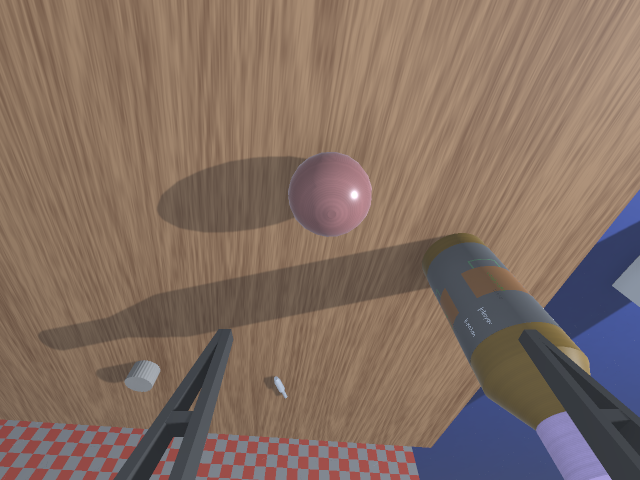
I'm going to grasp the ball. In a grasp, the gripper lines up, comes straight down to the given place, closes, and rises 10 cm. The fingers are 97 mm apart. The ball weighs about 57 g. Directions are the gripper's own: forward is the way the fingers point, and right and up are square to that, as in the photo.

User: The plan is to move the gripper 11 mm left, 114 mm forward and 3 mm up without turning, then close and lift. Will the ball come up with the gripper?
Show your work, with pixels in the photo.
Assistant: Open fingertips: (257, 191) and (404, 192)
Their height above the table: 33 mm
Way in: clear.
The fingers overlap it by 23 mm from their tips.
Width at the pads: 54 mm
Once gripped, the pads press on it about 10° from head-on.
Weight: about 57 g
Center of mass: (329, 195), 5 mm horizontally from the middle of where it's gripped
The pads can hold that.
Answer: Yes
